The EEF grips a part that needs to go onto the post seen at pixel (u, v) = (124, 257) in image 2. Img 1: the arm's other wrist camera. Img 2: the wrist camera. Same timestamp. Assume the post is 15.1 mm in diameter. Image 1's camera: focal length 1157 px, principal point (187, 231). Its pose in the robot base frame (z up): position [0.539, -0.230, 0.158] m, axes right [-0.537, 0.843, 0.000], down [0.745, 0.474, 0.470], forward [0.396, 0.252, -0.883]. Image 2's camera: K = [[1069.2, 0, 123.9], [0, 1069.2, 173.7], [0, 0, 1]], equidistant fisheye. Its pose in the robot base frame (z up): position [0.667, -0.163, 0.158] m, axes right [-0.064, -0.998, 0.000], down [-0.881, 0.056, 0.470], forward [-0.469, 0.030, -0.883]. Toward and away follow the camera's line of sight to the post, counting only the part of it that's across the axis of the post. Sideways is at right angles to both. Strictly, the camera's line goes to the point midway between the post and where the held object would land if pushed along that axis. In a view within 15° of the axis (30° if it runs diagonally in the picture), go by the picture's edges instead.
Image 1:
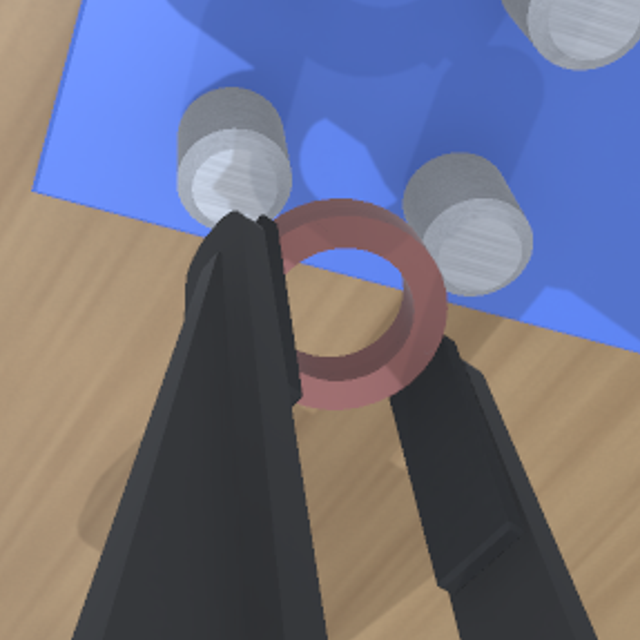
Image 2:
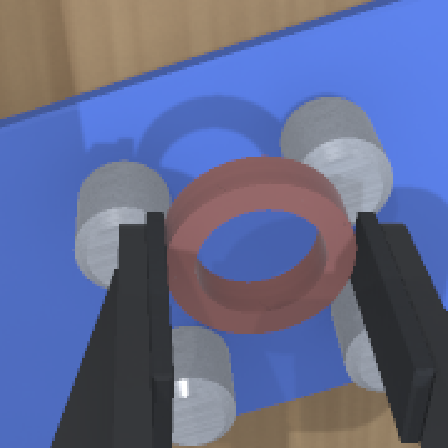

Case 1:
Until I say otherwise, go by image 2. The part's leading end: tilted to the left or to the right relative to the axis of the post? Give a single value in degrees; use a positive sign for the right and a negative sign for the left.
-1.8

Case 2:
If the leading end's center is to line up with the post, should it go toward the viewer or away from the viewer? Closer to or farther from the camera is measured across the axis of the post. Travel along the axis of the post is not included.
away

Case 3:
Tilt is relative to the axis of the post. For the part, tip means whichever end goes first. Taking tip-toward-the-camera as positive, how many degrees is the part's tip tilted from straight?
7.0 degrees

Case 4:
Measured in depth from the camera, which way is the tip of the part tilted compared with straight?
Toward the camera

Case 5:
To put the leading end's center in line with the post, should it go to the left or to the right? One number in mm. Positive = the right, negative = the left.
-19
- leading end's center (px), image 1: (333, 294)
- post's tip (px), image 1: (480, 255)
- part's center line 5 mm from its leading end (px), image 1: (339, 311)
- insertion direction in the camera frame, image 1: [0.00, -0.47, 0.88]
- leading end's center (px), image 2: (254, 232)
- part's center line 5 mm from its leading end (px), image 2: (260, 256)
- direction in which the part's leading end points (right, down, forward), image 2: [-0.04, -0.57, 0.82]
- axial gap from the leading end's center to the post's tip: 12 mm
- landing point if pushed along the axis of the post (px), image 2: (246, 190)
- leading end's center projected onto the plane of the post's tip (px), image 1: (323, 247)
